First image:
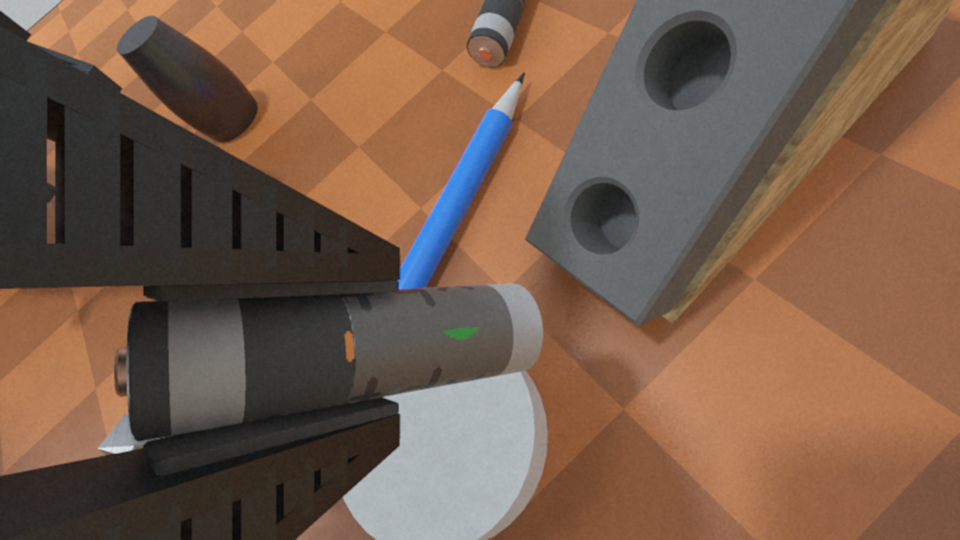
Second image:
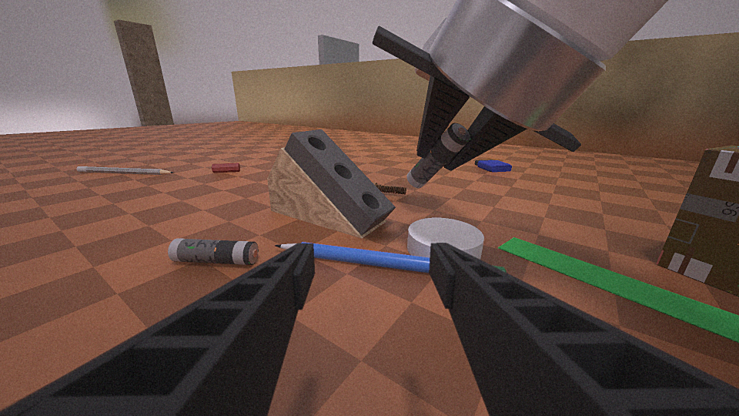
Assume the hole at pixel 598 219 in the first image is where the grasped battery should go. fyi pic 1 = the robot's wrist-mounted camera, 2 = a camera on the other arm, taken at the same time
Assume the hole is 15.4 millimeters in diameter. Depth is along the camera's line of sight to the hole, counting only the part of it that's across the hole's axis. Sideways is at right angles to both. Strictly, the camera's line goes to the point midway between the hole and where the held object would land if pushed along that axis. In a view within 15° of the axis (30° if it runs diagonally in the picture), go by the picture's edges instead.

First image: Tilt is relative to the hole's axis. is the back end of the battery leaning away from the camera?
yes
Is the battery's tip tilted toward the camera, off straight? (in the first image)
Yes.
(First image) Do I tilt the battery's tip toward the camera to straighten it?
No.
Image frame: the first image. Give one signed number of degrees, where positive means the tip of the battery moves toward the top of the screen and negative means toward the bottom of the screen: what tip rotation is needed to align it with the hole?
7
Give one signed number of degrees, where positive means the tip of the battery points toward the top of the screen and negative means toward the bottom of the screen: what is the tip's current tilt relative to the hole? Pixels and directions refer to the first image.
-7
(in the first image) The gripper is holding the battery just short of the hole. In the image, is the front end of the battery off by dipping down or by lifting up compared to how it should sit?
down
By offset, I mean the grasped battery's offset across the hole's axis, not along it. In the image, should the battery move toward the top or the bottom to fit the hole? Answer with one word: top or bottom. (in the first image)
top
